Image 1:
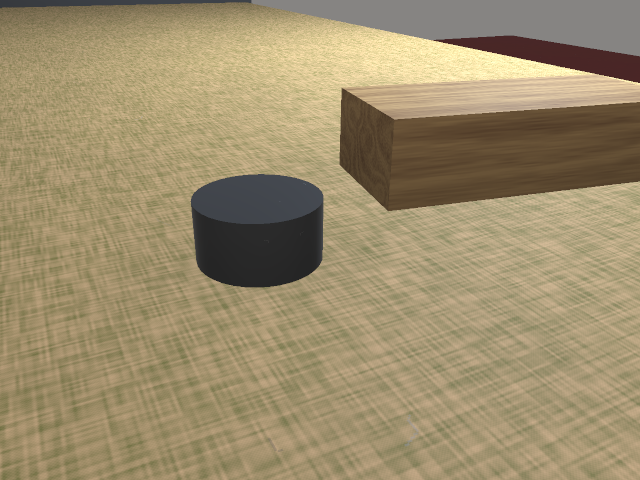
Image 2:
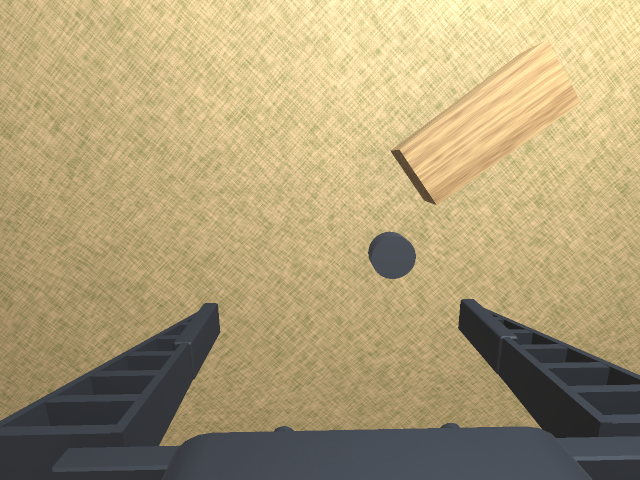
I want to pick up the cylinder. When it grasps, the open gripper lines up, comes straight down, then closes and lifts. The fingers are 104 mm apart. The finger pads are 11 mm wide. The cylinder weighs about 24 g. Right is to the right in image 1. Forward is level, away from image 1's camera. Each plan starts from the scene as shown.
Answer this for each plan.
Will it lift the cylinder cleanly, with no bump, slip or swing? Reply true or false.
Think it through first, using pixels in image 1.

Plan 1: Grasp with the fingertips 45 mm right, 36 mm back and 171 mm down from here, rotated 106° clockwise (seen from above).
Open fingertips: [106, 279] and [331, 169]
Their height above the table: 13 mm
Way in: clear.
The fingers overlap it by 8 mm from their tips.
Width at the pads: 40 mm
Once gripped, the pads press on it head-on.
Weight: about 24 g
Center of mass: [259, 226], 7 mm horizontally from the middle of where it's gripped
The pads can hold that.
Answer: true

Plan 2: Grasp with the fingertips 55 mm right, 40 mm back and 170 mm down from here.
Open fingertips: [129, 194] and [436, 241]
Their height above the table: 14 mm
Way in: clear.
The fingers overlap it by 7 mm from their tips.
Width at the pads: 40 mm
Once gripped, the pads press on it head-on.
Weight: about 24 g
Center of mass: [259, 226], 2 mm horizontally from the middle of where it's gripped
The pads can hold that.
Answer: true

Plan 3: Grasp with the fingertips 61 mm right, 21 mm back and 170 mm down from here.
Open fingertips: [162, 175] and [447, 215]
Their height above the table: 14 mm
Way in: clear.
The fingers overlap it by 7 mm from their tips.
They meet a corner or a slope.
That's too steep for friction to hold.
Answer: false

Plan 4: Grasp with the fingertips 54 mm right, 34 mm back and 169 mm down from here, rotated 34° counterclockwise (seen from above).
Open fingertips: [101, 219] and [420, 190]
Their height above the table: 15 mm
Way in: clear.
The fingers overlap it by 5 mm from their tips.
Width at the pads: 40 mm
Once gripped, the pads press on it head-on.
Weight: about 24 g
Center of mass: [259, 226], 5 mm horizontally from the middle of where it's gripped
The pads can hold that.
Answer: true

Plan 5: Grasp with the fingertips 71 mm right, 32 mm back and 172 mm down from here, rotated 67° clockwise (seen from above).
Open fingertips: [312, 161] and [337, 296]
Their height above the table: 12 mm
Way in: clear.
The fingers overlap it by 9 mm from their tips.
They meet a corner or a slope.
That's too steep for friction to hold.
Answer: false

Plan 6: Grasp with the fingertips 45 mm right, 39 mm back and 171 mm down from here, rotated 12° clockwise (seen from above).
Open fingertips: [124, 185] and [391, 258]
Their height above the table: 13 mm
Way in: clear.
The fingers overlap it by 8 mm from their tips.
Width at the pads: 40 mm
Once gripped, the pads press on it head-on.
Weight: about 24 g
Center of mass: [259, 226], 2 mm horizontally from the middle of where it's gripped
The pads can hold that.
Answer: true

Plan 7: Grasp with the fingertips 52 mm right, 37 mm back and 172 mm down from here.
Open fingertips: [125, 195] and [426, 241]
Their height above the table: 12 mm
Way in: clear.
The fingers overlap it by 8 mm from their tips.
Width at the pads: 40 mm
Once gripped, the pads press on it head-on.
Weight: about 24 g
Center of mass: [259, 226], 3 mm horizontally from the middle of where it's gripped
The pads can hold that.
Answer: true

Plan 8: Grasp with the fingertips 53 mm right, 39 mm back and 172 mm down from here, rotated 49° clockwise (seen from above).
Open fingertips: [226, 167] and [332, 299]
Their height above the table: 13 mm
Way in: clear.
The fingers overlap it by 8 mm from their tips.
Width at the pads: 40 mm
Once gripped, the pads press on it head-on.
Weight: about 24 g
Center of mass: [259, 226], 3 mm horizontally from the middle of where it's gripped
The pads can hold that.
Answer: true
